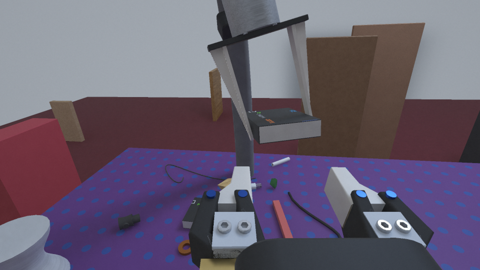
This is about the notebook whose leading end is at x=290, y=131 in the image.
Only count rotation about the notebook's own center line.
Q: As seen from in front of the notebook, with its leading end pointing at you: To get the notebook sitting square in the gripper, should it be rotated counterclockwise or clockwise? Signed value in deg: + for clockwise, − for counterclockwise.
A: -13
